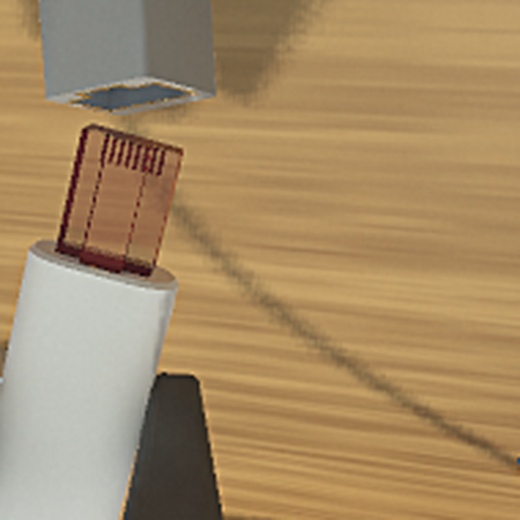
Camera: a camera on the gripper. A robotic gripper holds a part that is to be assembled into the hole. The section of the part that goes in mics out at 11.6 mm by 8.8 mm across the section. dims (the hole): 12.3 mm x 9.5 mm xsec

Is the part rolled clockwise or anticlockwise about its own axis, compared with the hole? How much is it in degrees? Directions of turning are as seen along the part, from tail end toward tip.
33 degrees clockwise
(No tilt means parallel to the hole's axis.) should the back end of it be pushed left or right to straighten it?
right
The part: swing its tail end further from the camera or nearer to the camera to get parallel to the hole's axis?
Nearer
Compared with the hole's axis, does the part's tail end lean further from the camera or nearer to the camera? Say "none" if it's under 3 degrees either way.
Further
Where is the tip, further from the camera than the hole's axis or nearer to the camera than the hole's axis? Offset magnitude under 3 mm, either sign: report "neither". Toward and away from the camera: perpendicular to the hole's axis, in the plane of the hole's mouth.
neither
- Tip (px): [134, 138]
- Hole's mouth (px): [132, 97]
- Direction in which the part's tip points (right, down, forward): [0.26, -0.91, -0.32]
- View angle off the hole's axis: 78 degrees
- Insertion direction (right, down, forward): [-0.06, -1.00, -0.07]
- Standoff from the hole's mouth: 4.7 mm
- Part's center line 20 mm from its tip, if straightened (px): [145, 309]
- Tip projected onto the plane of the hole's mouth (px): [132, 97]
